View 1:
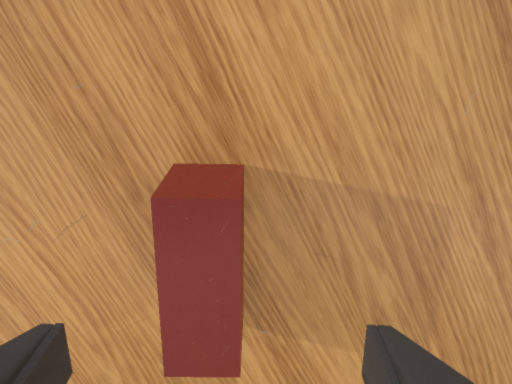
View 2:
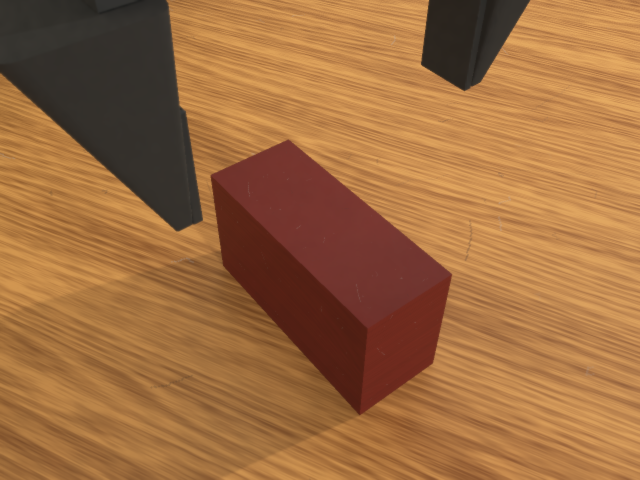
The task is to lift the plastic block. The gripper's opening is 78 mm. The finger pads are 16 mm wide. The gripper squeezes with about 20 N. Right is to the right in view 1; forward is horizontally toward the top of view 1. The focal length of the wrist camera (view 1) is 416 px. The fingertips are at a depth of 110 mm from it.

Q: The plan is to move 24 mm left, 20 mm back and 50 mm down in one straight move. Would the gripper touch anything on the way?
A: No.
